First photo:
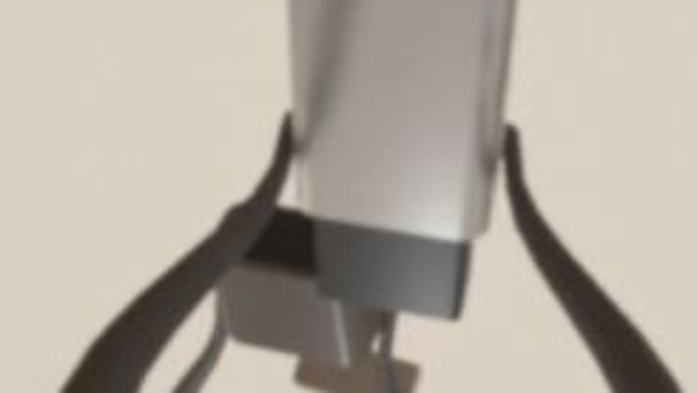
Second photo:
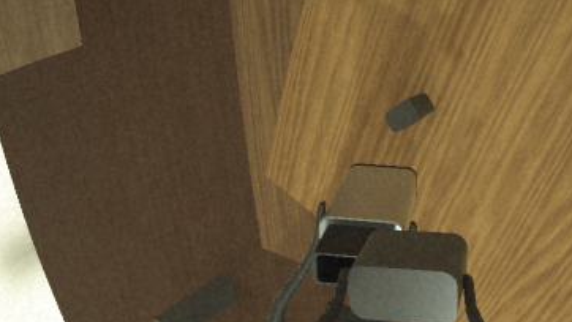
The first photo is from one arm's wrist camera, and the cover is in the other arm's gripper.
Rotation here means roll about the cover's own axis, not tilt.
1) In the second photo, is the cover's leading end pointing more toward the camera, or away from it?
Away
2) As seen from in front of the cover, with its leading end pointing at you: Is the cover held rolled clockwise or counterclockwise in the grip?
Clockwise
